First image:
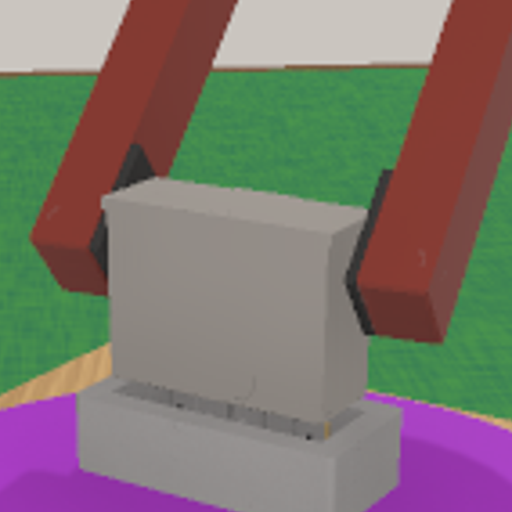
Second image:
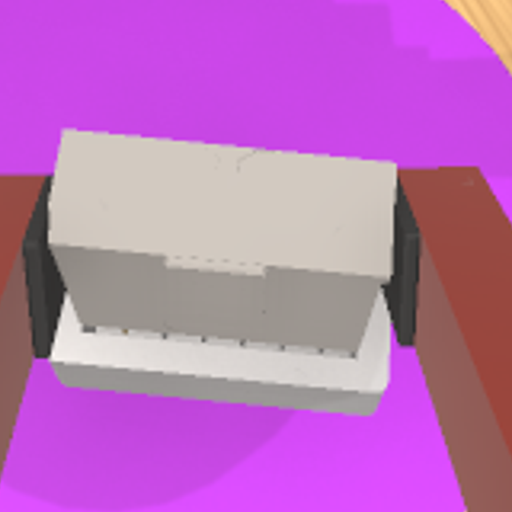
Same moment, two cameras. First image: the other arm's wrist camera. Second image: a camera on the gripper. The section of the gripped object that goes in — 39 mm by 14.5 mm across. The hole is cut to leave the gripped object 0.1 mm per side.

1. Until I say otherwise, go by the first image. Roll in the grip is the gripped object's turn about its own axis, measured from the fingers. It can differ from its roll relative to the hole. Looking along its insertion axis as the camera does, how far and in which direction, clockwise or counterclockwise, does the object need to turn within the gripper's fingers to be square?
It needs to turn 8° counterclockwise in the fingers.

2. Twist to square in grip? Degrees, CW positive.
-8°
